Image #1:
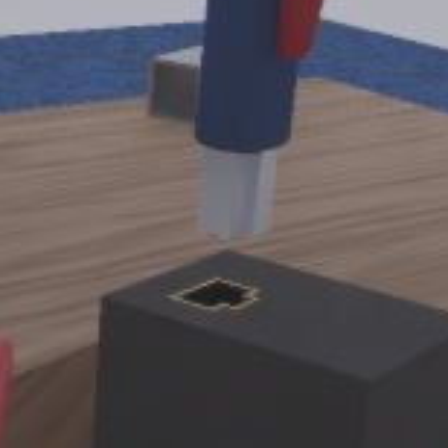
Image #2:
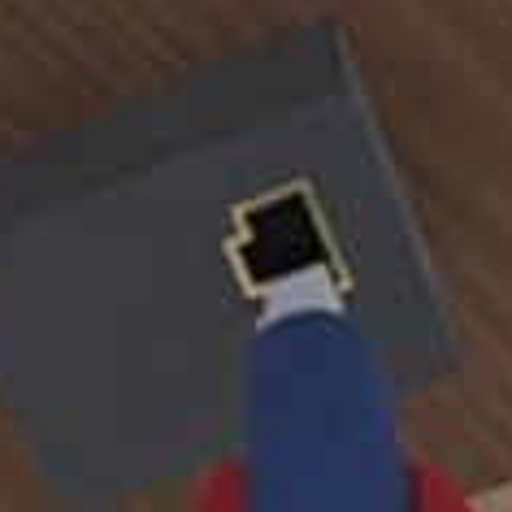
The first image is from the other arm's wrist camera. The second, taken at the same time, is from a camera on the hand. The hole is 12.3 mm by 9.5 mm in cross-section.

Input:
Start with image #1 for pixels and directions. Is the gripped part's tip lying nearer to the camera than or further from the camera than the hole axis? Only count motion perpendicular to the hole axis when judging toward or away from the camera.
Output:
Further
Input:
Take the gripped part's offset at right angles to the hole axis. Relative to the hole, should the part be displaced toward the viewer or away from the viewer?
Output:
Toward the viewer
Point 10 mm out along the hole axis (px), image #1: (219, 236)
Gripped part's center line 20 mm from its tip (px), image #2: (321, 409)
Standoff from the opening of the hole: 10.3 mm
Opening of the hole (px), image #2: (292, 248)
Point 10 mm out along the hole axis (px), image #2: (295, 284)
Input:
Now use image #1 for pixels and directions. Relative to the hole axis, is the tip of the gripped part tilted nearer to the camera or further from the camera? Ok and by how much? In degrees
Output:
1 deg further
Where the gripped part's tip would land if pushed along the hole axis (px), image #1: (227, 287)
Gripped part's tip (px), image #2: (315, 319)
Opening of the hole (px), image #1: (214, 294)
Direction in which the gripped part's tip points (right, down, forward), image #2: [0.04, -0.47, 0.88]
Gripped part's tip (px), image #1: (232, 228)
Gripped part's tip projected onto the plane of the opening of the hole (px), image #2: (311, 281)
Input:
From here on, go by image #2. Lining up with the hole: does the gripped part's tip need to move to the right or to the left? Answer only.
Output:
Left
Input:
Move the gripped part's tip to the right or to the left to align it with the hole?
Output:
Left
